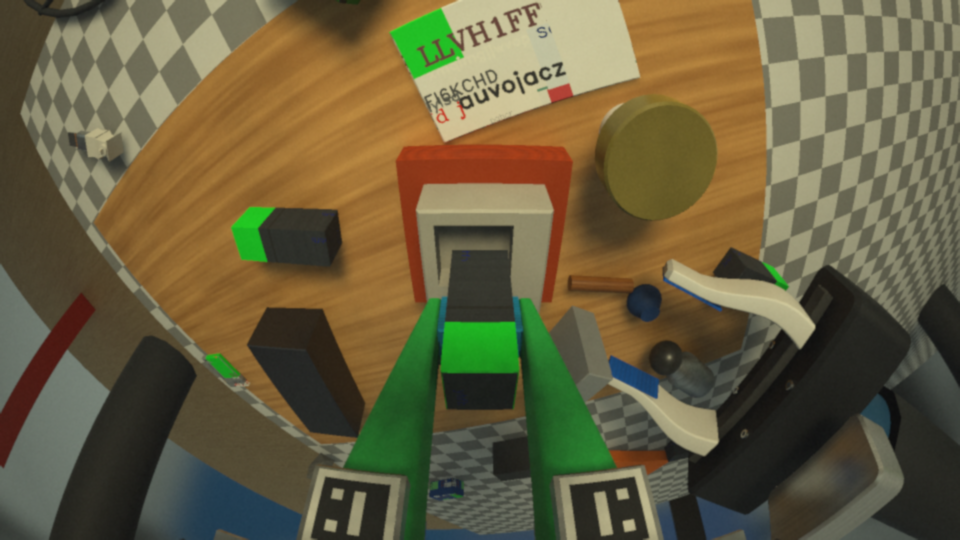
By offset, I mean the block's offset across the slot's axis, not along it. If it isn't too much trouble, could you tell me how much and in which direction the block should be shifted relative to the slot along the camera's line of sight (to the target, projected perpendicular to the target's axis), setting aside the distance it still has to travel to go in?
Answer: 4.3 mm toward the camera

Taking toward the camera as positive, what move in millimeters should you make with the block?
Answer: 4.3 mm

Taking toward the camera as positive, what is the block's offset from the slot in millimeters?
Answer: -4.3 mm

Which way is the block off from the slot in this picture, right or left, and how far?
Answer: Right, 2.2 mm

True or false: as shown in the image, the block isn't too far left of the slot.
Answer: True
